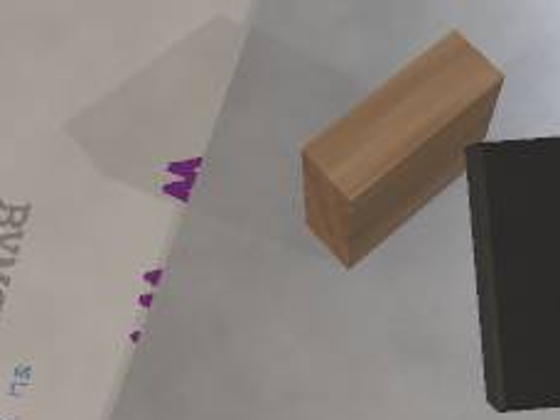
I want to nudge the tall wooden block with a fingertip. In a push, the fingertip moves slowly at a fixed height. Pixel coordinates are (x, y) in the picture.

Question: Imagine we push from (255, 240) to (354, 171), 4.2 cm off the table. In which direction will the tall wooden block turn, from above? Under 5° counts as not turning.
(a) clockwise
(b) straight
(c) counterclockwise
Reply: b
